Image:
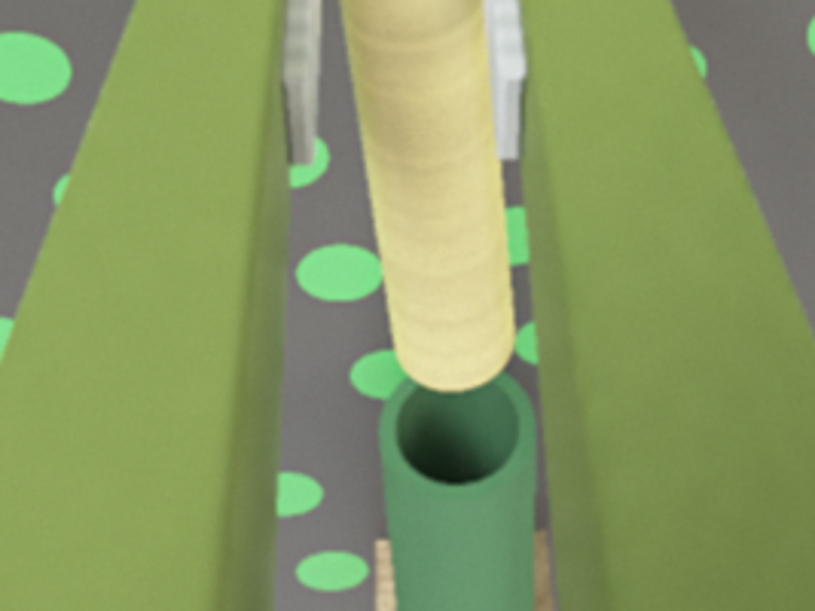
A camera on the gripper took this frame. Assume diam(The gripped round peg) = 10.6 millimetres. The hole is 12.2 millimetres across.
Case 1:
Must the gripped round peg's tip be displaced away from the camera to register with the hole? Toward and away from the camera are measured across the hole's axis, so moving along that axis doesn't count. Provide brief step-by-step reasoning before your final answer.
Leading end at (454, 336), hole at (457, 427)
Gap along the axis ≈ 19.5 mm
Pushed straight in, it lands at (459, 460)
Its miss has a component of 32.9 px towards the camera
Scale that way ≈ 9.45 px/mm
Offset = 32.9 / 9.45 = 3.5 mm
=> Yes
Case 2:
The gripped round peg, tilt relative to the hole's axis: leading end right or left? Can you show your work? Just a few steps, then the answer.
Leading end at (454, 336)
30 mm back along its center line: (426, 101)
If it were straight, that would be at (444, 100)
The difference has a component of 18.7 px left
At about 12.94 px/mm, that's 18.7 / 12.94 = 1.4 mm
Its back end leans asin(1.4 / 30) = 3° that way, so its leading end points right
=> Right
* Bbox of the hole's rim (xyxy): [395, 372, 519, 485]
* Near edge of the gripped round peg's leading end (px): (456, 389)
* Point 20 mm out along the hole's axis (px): (452, 299)
